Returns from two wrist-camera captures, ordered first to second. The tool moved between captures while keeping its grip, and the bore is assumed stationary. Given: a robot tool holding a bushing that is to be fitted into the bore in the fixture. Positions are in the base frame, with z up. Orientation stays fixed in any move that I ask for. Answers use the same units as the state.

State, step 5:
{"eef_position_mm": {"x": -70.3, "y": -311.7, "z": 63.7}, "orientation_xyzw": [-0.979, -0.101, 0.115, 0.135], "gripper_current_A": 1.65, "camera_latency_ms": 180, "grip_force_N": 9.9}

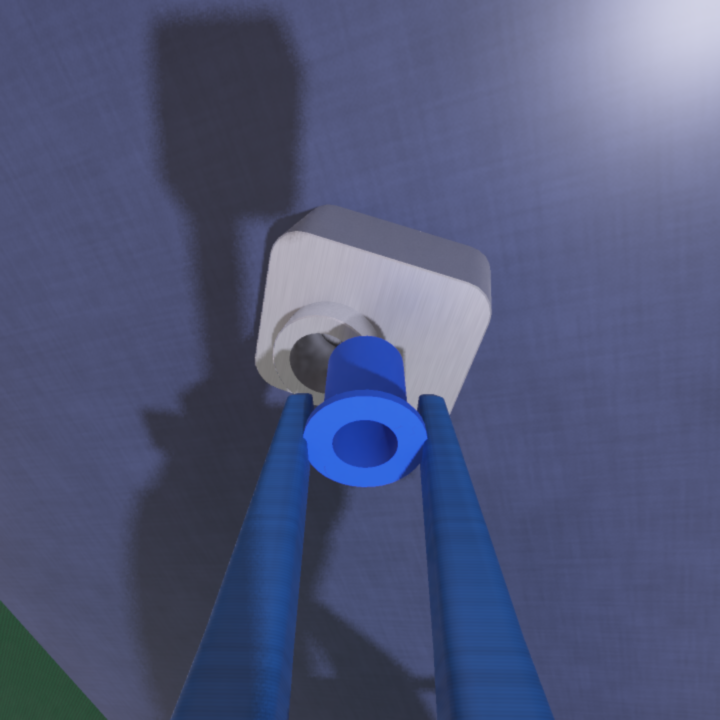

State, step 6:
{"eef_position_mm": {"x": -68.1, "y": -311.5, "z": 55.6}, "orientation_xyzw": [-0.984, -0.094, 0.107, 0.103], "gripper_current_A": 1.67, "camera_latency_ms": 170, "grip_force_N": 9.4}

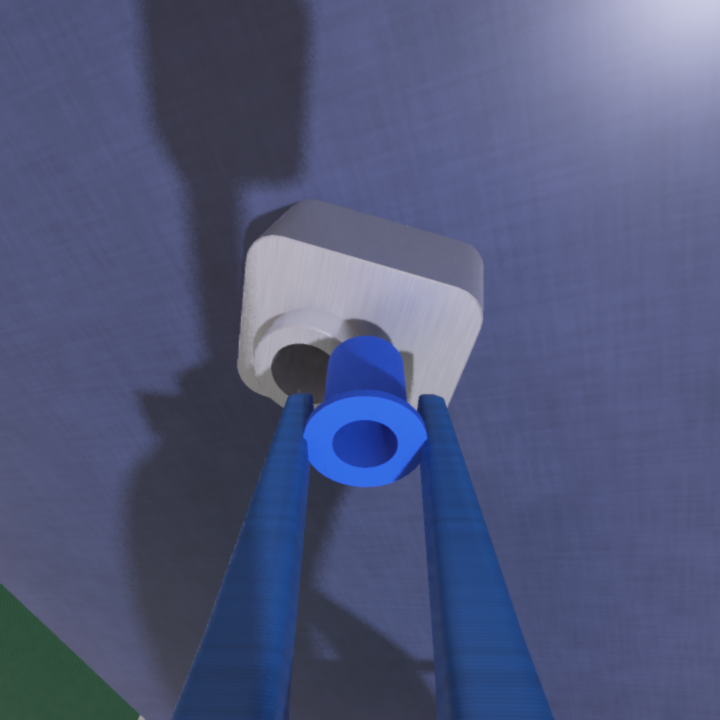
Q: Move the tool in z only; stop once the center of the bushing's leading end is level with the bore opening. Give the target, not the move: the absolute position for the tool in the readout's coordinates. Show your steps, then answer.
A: Now at {"x": -68.1, "y": -311.5, "z": 55.6}
Move by {"x": 0.0, "y": 0.0, "z": -1.9}
x: -68.1 + 0.0 = -68.1
y: -311.5 + 0.0 = -311.5
z: 55.6 - 1.9 = 53.7
Final answer: {"x": -68.1, "y": -311.5, "z": 53.7}
